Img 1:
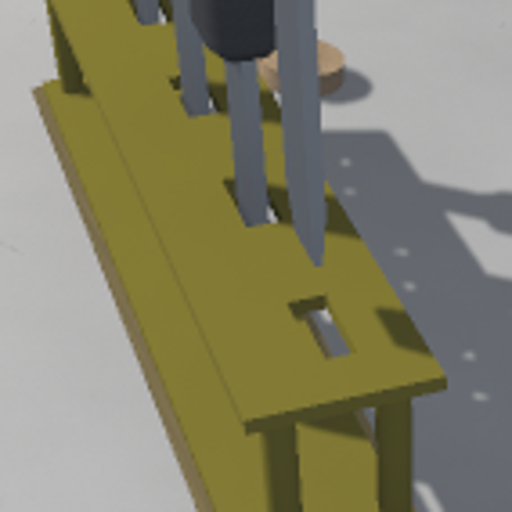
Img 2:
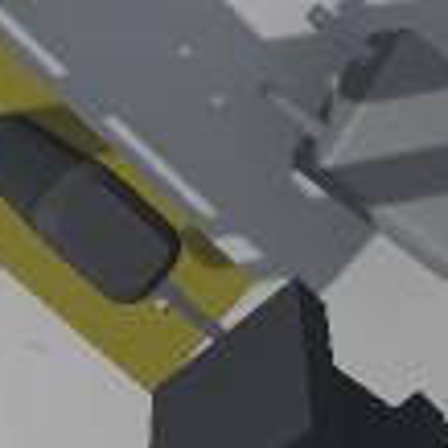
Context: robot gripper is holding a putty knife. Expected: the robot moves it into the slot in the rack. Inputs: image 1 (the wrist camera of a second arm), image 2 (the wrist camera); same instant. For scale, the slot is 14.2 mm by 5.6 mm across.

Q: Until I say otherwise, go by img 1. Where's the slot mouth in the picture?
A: (321, 327)

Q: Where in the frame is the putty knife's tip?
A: (308, 248)

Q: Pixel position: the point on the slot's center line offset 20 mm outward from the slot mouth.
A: (313, 197)

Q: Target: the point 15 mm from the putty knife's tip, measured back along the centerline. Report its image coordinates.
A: (302, 146)

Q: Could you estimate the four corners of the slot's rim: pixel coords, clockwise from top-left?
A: (286, 302), (325, 294), (357, 352), (317, 361)

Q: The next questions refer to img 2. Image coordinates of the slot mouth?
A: (147, 276)

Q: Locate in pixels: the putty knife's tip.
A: (144, 273)

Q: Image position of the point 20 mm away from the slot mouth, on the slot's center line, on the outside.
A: (179, 303)

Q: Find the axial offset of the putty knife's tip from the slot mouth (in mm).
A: 9.9 mm

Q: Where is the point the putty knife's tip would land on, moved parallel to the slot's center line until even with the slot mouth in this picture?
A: (130, 260)

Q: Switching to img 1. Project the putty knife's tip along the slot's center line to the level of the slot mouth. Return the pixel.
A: (312, 310)

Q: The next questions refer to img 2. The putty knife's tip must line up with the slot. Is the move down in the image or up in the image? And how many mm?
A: down, 2.9 mm

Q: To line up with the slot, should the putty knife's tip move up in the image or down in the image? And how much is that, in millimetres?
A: down, 2.9 mm

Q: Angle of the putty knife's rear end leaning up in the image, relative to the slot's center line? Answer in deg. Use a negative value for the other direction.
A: 0

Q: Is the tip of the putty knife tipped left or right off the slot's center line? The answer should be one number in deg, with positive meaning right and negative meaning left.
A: 0

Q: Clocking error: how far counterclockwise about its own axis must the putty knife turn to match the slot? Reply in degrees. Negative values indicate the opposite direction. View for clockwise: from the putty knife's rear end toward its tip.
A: 0
